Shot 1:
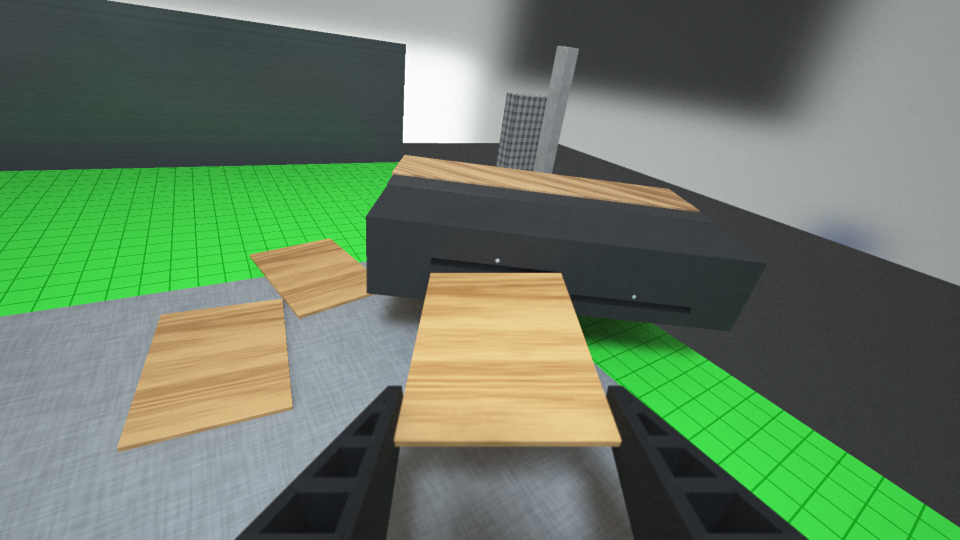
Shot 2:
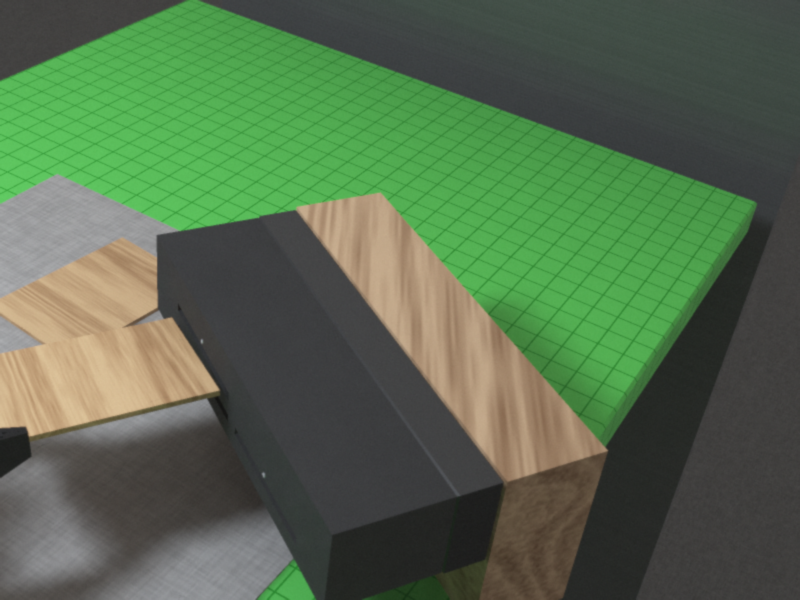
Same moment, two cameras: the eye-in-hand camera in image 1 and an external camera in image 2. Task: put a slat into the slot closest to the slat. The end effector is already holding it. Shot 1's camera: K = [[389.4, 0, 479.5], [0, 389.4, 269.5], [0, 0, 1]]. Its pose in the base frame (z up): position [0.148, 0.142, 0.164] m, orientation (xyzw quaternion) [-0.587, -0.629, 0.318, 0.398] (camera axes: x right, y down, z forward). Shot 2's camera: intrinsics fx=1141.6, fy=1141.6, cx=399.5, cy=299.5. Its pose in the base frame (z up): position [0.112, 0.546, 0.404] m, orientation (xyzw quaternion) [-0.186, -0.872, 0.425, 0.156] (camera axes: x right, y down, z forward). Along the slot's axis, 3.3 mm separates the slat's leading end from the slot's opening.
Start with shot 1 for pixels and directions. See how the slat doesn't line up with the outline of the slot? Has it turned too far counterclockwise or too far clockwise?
counterclockwise
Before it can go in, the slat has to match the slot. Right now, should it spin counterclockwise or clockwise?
clockwise
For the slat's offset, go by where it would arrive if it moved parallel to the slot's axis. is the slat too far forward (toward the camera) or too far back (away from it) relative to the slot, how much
too far back, 1.8 mm
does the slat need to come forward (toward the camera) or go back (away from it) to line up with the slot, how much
forward, 1.8 mm
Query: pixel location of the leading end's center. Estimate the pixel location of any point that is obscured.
(495, 274)
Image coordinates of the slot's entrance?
(496, 268)
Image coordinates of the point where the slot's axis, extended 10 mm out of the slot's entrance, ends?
(496, 278)
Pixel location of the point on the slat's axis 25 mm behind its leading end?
(497, 302)
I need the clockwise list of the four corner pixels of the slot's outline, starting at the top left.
(430, 257), (561, 272), (559, 279), (430, 265)
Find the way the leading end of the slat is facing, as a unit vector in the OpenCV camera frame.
[0.00, -0.49, 0.87]
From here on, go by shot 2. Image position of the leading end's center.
(195, 354)
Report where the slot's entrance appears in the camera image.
(202, 349)
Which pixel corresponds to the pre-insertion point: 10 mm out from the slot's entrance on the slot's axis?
(181, 354)
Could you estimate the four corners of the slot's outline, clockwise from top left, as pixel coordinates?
(178, 303), (228, 393), (228, 400), (178, 310)
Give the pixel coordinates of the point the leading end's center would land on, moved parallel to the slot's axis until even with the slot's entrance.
(202, 352)
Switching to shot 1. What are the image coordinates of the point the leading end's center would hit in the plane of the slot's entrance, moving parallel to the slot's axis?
(495, 271)
